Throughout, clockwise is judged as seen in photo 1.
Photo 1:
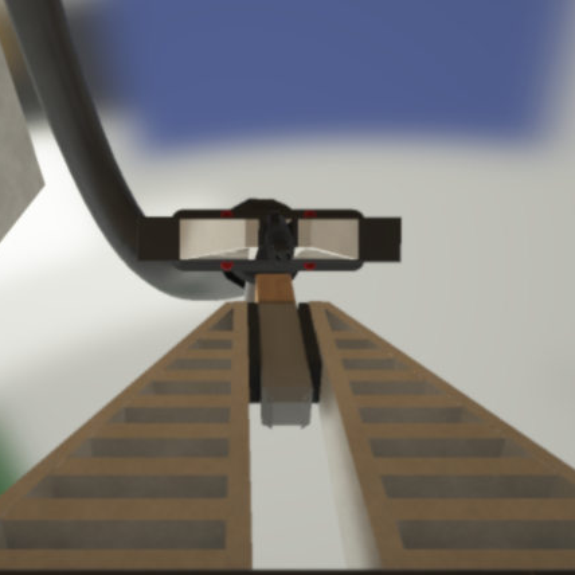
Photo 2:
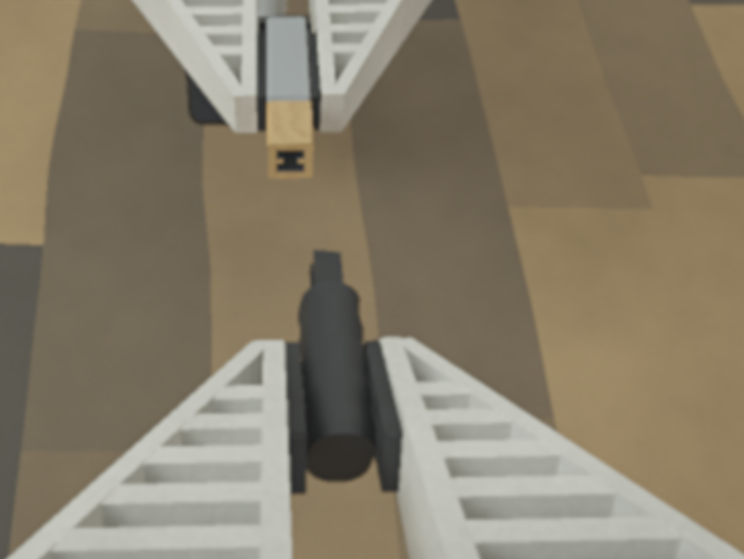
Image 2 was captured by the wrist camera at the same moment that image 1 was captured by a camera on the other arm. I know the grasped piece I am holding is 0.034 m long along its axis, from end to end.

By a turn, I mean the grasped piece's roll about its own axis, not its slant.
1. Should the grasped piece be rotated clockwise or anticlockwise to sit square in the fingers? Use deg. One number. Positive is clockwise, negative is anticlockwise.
+9
